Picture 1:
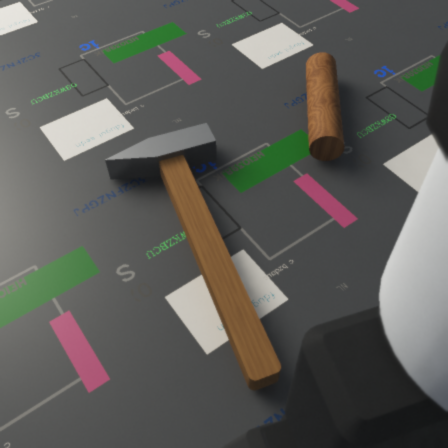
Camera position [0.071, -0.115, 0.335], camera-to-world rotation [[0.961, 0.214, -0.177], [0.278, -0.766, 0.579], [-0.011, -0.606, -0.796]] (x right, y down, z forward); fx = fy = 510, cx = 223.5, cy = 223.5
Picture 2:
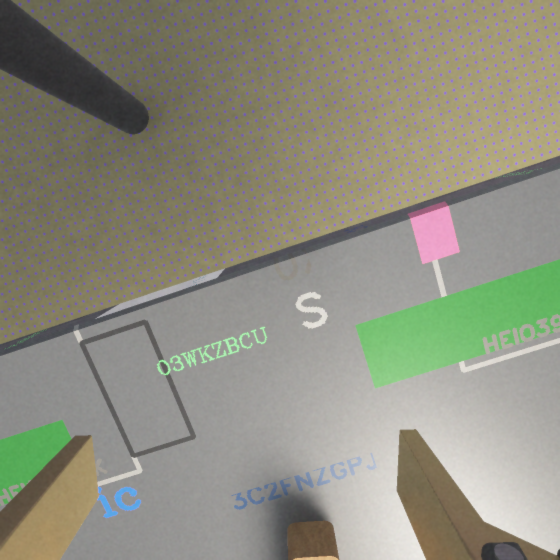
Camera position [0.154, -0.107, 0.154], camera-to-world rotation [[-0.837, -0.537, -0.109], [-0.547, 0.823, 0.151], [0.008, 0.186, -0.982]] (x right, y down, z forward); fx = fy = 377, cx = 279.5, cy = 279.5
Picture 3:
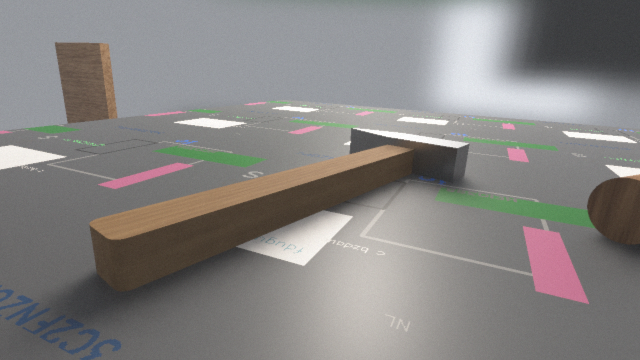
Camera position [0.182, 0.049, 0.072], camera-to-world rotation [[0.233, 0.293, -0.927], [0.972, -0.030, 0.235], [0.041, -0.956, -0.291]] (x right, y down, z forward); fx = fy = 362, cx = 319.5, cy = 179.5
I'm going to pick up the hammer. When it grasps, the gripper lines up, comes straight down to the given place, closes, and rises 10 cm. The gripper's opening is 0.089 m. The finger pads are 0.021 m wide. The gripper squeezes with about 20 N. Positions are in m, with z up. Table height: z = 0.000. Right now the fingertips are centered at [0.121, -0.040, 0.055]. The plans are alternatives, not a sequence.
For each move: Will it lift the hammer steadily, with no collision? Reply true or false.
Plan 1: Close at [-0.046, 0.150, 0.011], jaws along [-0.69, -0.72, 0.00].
true
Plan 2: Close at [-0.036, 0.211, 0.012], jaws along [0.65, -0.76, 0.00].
true
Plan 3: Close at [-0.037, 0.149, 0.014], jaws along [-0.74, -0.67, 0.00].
true
